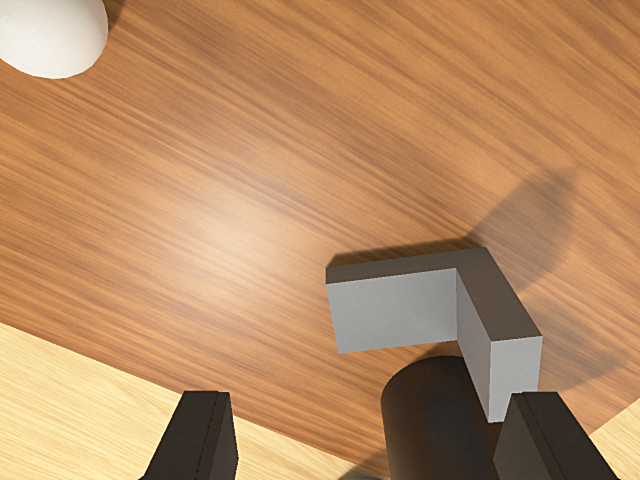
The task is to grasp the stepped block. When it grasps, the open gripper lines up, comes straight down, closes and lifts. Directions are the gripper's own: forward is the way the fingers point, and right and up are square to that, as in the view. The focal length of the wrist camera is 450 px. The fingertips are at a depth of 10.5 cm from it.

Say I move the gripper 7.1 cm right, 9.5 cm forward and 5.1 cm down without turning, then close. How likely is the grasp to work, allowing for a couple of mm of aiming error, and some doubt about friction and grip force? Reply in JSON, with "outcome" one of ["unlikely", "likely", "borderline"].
{"outcome": "likely"}

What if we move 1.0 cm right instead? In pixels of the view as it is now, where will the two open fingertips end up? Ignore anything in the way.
(275, 425) and (542, 426)

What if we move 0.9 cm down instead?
(238, 450) and (494, 451)

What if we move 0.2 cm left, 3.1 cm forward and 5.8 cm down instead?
(260, 463) and (435, 464)

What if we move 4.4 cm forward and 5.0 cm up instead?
(245, 160) and (479, 159)

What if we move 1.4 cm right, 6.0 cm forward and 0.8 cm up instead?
(304, 261) and (487, 261)

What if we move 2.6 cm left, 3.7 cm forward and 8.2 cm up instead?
(106, 27) and (391, 26)
